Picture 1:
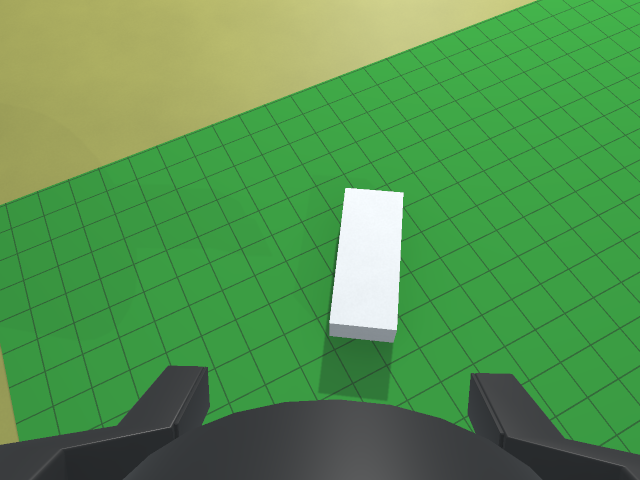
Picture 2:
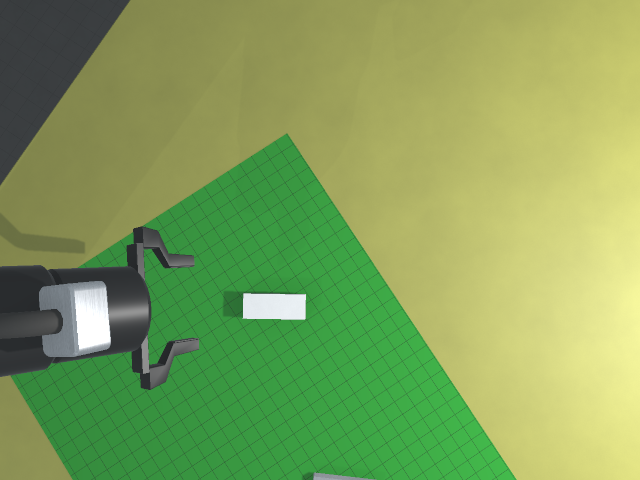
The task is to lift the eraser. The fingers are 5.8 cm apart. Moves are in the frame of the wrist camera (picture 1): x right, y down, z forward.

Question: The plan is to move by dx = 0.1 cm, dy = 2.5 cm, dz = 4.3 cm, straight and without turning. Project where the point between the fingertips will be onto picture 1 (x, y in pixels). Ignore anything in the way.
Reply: [337, 431]

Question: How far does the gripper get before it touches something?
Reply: All the way
